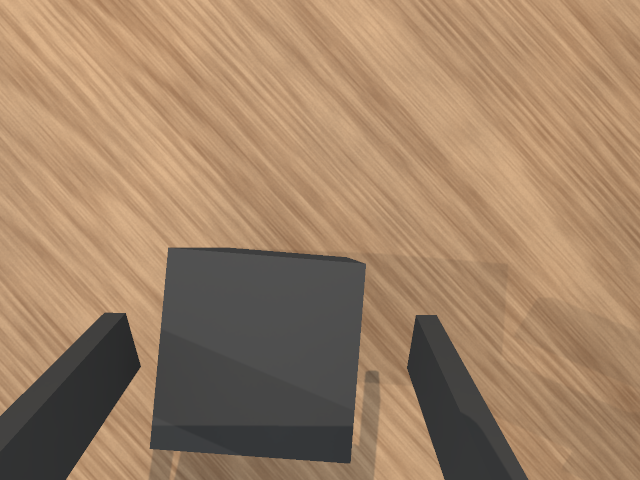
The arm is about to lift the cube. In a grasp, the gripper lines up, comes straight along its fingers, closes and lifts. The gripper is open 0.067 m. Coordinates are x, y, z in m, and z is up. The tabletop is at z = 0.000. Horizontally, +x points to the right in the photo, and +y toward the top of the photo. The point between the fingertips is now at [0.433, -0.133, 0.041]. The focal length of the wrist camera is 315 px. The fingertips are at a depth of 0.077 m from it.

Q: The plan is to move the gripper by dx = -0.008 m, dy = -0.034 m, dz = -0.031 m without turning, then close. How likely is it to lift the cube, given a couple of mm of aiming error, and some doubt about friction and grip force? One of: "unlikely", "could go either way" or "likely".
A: unlikely
